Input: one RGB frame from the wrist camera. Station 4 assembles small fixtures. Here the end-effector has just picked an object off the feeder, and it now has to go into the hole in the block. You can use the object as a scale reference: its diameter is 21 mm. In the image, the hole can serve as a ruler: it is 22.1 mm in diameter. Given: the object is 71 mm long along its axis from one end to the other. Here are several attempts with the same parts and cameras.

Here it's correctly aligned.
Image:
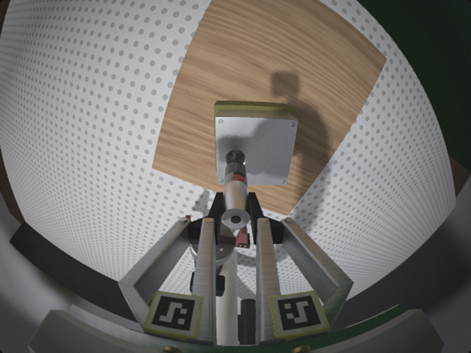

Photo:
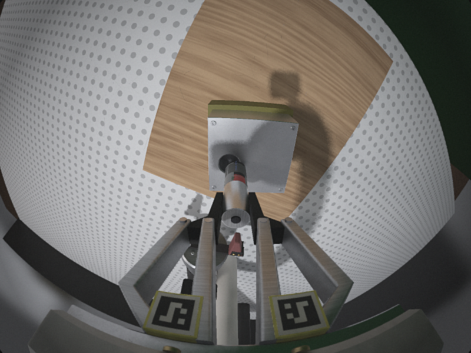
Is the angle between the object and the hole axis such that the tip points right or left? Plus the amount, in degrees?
0.0°
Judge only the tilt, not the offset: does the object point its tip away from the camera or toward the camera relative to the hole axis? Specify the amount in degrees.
0.0°
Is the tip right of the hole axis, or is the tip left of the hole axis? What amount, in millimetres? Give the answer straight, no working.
right, 6.7 mm
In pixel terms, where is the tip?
(235, 169)
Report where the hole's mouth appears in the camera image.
(229, 164)
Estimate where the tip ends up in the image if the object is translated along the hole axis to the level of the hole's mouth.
(235, 167)
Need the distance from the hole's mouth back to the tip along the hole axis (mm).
5.8 mm

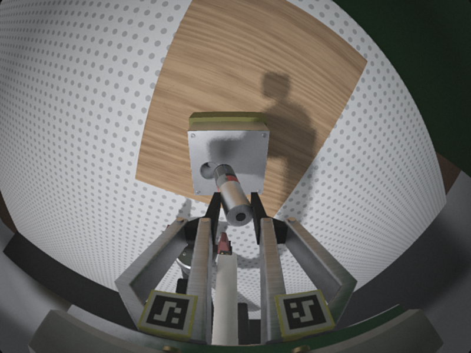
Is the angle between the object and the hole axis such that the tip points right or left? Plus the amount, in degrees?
left, 9.7°
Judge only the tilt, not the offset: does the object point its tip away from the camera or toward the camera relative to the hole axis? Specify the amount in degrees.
away, 4.4°
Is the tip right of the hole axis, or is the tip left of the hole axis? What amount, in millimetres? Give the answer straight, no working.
right, 15.2 mm
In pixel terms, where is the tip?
(223, 173)
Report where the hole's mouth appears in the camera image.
(209, 171)
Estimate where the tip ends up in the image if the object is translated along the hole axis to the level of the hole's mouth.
(223, 162)
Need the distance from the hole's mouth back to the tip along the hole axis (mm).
23.3 mm

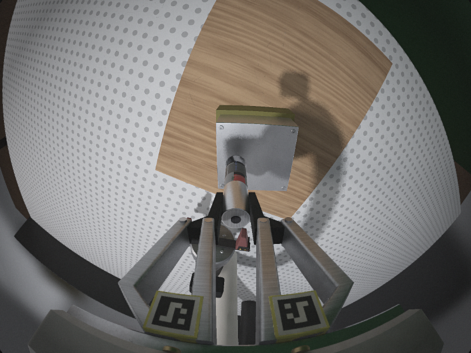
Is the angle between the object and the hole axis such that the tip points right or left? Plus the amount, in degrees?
left, 2.4°
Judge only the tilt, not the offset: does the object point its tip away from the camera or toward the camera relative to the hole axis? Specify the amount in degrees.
away, 0.1°
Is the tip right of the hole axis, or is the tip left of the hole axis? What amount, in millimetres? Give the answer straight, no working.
right, 0.1 mm
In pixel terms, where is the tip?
(235, 169)
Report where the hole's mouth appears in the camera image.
(236, 164)
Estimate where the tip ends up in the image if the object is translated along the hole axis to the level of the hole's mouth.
(236, 159)
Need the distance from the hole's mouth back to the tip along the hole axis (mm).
23.0 mm

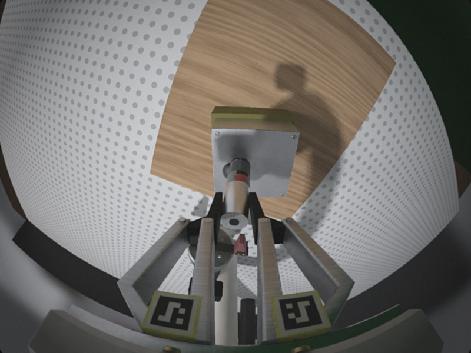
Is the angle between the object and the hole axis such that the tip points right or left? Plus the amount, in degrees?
right, 3.2°
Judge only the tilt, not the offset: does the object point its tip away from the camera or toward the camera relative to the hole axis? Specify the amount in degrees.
toward, 4.5°
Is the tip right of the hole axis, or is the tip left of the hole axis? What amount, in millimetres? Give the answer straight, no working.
right, 7.1 mm
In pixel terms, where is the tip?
(240, 166)
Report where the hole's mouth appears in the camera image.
(233, 171)
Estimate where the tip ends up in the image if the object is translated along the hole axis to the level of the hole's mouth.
(240, 161)
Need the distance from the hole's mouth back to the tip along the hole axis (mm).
9.9 mm
